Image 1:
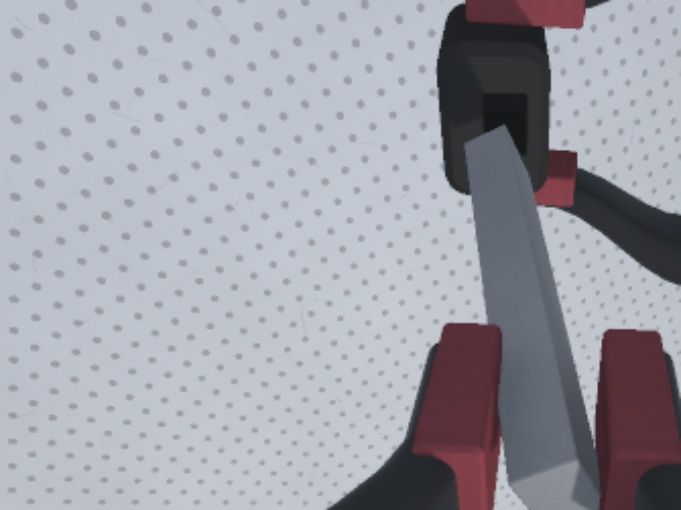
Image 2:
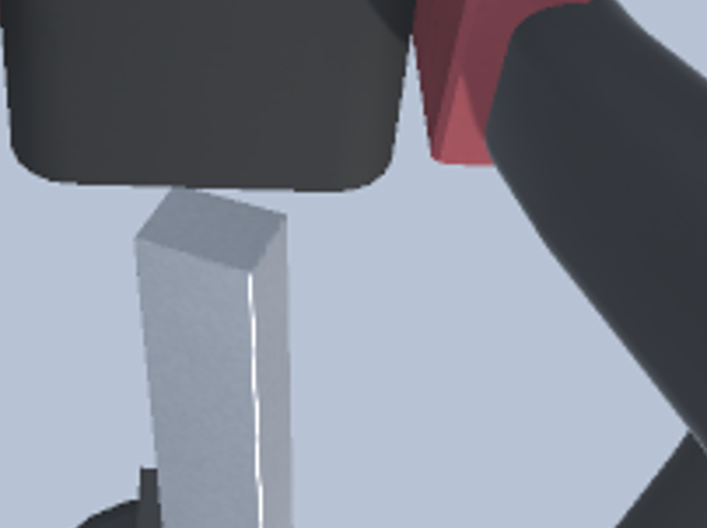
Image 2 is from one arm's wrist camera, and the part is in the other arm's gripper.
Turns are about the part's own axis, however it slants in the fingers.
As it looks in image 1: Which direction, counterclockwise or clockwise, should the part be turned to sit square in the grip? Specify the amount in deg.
Clockwise, 24 degrees
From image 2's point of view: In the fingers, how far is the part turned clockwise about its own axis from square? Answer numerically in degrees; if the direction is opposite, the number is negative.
24
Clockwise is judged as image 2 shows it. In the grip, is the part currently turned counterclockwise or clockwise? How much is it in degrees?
Clockwise, 24 degrees
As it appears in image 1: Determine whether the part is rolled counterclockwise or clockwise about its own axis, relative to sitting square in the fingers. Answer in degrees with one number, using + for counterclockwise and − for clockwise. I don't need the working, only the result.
24
